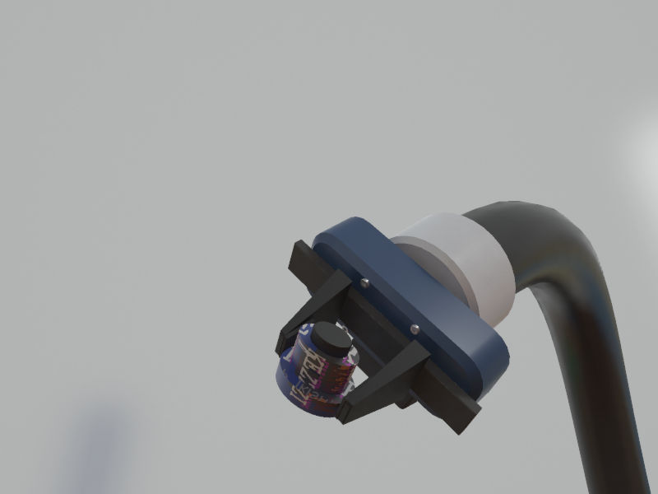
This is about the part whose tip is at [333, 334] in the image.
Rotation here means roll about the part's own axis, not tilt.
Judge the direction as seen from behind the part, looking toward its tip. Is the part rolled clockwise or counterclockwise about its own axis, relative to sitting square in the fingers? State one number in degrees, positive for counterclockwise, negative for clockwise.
-17
